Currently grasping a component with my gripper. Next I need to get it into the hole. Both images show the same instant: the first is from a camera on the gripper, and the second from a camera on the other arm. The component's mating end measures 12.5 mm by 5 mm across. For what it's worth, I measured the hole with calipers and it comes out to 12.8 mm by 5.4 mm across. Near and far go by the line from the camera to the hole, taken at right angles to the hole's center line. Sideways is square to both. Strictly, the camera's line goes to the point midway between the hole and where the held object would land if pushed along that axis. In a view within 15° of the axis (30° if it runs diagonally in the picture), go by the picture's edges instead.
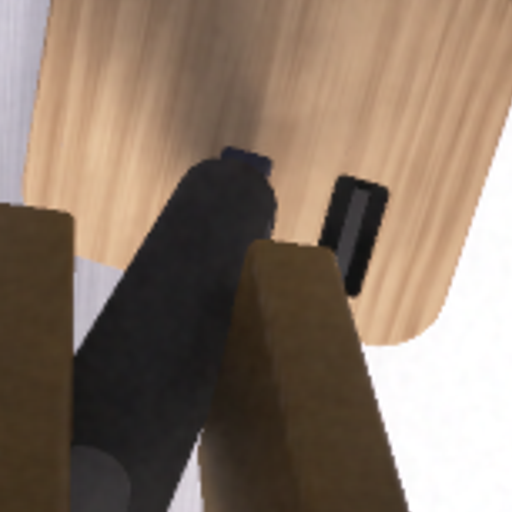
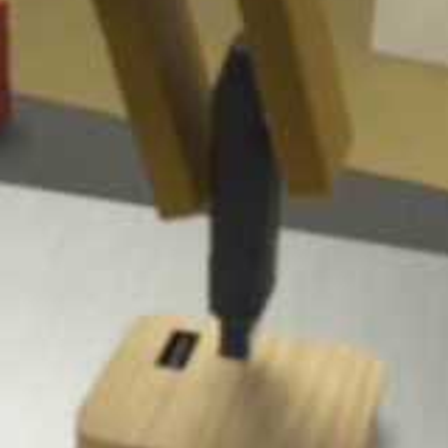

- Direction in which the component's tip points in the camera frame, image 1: [0.30, -0.44, 0.85]
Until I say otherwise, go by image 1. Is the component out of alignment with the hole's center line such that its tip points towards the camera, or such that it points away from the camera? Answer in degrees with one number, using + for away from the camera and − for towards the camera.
-0.4
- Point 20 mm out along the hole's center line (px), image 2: (183, 242)
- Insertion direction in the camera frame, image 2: [-0.03, 0.82, 0.57]
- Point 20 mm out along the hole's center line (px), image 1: (308, 330)
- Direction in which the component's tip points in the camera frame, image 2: [0.00, 0.84, 0.55]
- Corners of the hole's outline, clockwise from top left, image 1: (337, 172), (392, 187), (358, 300), (306, 284)
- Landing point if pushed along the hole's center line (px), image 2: (238, 366)
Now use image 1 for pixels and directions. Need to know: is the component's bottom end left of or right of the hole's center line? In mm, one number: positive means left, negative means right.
11
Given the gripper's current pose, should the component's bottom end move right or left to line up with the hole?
Right
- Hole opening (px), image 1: (348, 237)
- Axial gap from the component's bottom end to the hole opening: 5 mm
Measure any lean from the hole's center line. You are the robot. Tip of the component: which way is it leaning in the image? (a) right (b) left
b
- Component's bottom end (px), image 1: (235, 208)
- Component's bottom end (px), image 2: (240, 341)
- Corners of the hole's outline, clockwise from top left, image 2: (173, 327), (203, 332), (183, 372), (152, 366)
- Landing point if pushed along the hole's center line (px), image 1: (247, 189)
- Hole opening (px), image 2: (178, 349)
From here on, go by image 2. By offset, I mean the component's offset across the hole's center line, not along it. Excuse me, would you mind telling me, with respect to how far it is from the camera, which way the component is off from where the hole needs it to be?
Too near the camera
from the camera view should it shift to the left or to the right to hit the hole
to the left
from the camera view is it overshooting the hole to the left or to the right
to the right
